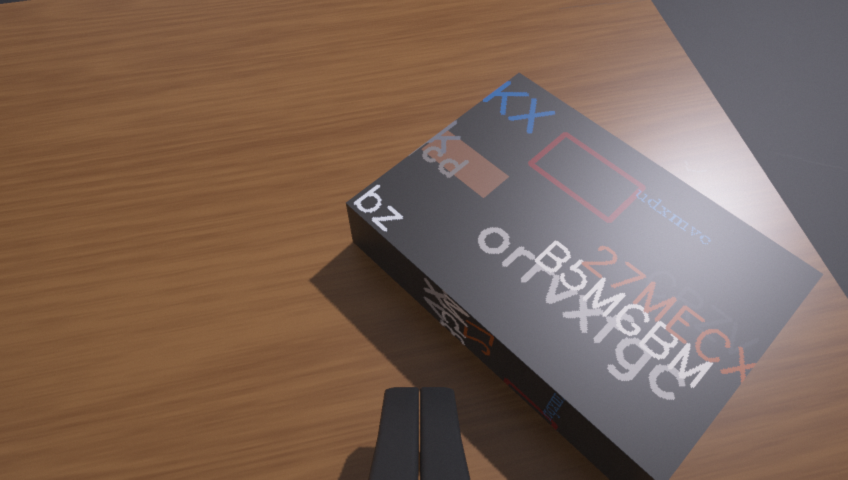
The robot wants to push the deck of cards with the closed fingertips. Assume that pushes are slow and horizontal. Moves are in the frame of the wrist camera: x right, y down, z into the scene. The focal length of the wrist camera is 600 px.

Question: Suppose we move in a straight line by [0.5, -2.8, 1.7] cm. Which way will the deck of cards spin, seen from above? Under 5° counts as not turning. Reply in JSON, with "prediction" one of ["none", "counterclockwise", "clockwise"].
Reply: {"prediction": "clockwise"}

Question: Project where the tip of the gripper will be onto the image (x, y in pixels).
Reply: [443, 255]

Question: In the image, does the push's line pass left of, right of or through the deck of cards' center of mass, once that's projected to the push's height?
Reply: Left of it
